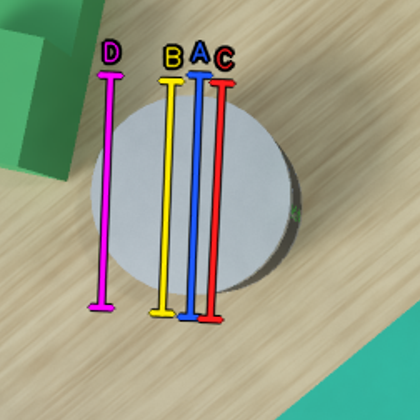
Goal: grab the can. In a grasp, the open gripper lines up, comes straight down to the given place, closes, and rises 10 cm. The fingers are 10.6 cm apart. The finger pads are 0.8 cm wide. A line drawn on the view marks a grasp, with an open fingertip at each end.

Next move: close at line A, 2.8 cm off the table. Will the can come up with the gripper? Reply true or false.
true
